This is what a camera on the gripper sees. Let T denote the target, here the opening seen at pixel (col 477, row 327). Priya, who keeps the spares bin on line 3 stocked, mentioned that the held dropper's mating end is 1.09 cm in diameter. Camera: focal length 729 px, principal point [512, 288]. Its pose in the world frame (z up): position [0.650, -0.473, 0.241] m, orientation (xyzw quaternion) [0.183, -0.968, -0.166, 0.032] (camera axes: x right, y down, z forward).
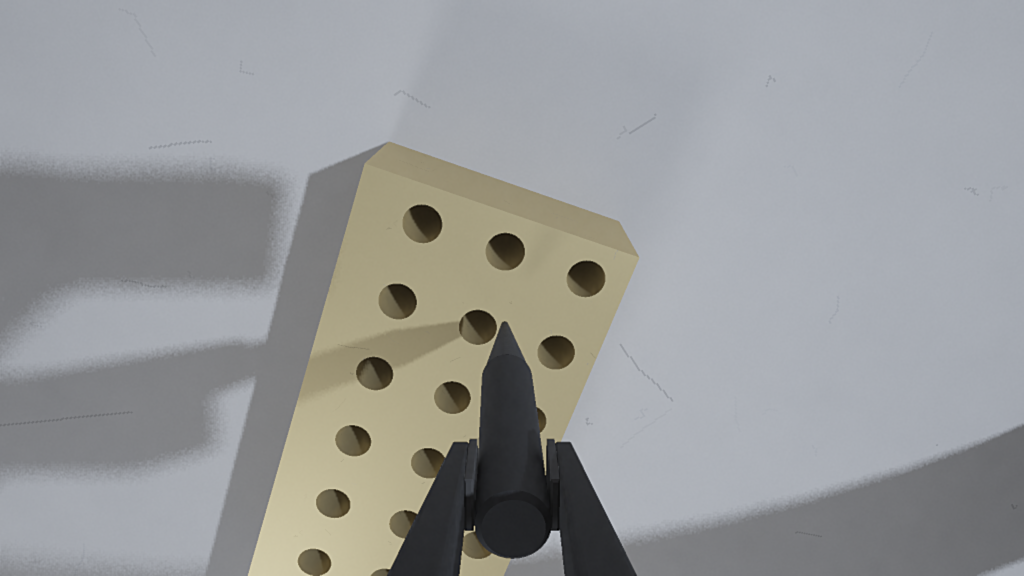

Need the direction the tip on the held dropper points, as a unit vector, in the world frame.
[-0.01, 0.09, -1.00]
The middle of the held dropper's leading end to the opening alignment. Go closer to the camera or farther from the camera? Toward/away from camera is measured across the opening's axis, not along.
farther
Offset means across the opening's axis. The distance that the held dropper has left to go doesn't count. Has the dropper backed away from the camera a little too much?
No
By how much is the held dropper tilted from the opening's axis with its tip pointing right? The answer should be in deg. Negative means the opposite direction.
-1
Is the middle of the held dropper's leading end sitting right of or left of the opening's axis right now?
right
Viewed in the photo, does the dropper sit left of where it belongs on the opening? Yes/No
No
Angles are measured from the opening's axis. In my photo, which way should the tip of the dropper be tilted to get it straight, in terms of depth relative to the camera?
Toward the camera
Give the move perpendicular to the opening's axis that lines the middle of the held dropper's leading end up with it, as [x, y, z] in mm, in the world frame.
[5.7, 7.5, 0.0]
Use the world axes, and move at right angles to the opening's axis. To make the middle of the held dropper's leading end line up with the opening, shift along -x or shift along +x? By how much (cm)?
0.57 cm +x
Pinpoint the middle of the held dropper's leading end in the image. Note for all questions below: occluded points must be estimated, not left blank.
[504, 324]
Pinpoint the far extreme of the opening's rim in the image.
[476, 344]
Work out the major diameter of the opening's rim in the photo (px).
38
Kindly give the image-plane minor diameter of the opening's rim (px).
35
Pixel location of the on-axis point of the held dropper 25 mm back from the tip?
[506, 355]
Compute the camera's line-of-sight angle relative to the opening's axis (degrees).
23
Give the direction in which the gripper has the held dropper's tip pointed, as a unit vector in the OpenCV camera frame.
[-0.02, -0.25, 0.97]
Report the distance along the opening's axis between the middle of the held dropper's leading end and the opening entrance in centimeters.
1.00 cm
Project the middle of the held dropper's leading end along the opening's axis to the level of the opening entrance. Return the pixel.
[505, 311]
